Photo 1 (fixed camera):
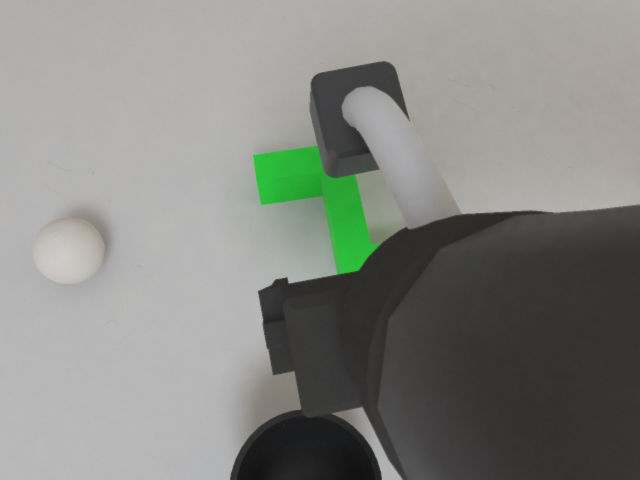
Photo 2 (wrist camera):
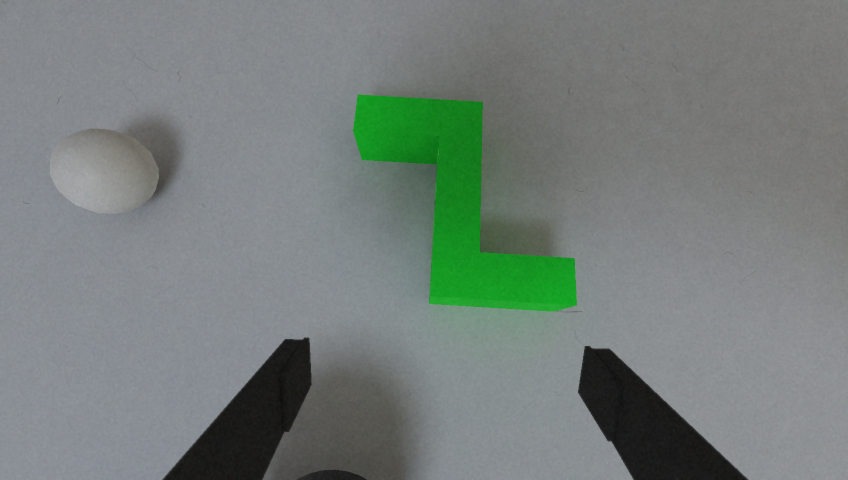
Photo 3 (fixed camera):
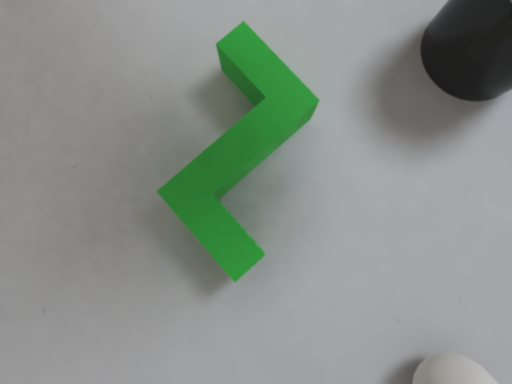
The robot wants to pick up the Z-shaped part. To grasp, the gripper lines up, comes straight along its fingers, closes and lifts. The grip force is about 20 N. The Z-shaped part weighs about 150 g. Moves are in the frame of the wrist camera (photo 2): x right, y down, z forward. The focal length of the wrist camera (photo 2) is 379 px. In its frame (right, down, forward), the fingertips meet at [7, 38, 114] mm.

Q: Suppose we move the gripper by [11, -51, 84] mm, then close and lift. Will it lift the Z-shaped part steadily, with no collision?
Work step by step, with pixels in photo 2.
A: Open fingertips: [380, 210] and [535, 215]
Their height above the table: 35 mm
Way in: clear.
The fingers overlap it by 3 mm from their tips.
Width at the pads: 23 mm
Once gripped, the pads press on it head-on.
Weight: about 150 g
Center of mass: [455, 203]
The pads can hold that.
Answer: Yes.

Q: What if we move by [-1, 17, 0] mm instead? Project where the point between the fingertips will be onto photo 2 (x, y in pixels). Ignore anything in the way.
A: [442, 421]

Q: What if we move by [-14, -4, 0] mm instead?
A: [400, 351]

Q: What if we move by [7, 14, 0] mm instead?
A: [470, 412]

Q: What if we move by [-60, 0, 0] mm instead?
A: [246, 365]

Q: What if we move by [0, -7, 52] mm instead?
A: [439, 310]

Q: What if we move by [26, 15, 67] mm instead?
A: [491, 349]

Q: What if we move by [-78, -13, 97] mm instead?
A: [294, 284]

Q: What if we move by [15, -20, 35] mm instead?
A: [478, 285]
